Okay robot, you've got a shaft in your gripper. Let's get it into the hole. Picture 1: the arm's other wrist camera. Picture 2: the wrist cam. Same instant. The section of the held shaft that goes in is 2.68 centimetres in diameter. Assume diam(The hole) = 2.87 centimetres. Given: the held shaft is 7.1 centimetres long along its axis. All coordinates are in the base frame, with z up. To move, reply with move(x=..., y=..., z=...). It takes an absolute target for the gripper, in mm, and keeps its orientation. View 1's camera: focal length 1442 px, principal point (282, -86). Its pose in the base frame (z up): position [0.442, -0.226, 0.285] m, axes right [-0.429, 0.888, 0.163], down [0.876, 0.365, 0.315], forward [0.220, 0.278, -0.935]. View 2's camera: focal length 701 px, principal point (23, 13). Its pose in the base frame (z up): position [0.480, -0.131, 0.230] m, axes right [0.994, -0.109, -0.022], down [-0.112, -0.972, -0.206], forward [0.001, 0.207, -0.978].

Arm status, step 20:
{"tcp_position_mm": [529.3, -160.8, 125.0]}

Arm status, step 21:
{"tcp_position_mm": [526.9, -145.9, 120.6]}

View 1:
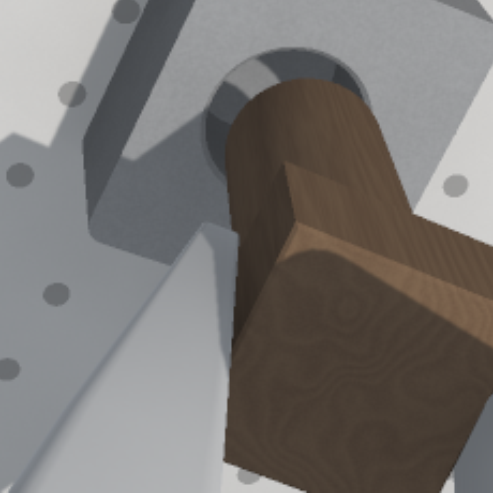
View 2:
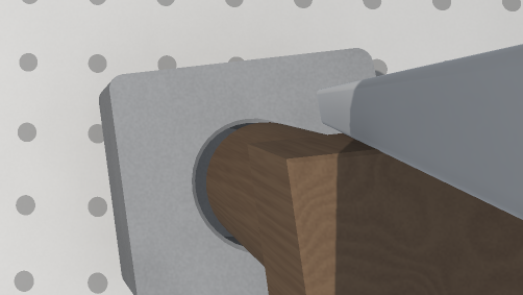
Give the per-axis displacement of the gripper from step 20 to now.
[-2.4, 14.9, -4.4]

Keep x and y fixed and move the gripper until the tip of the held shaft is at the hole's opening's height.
move(x=526.9, y=-145.9, z=109.1)
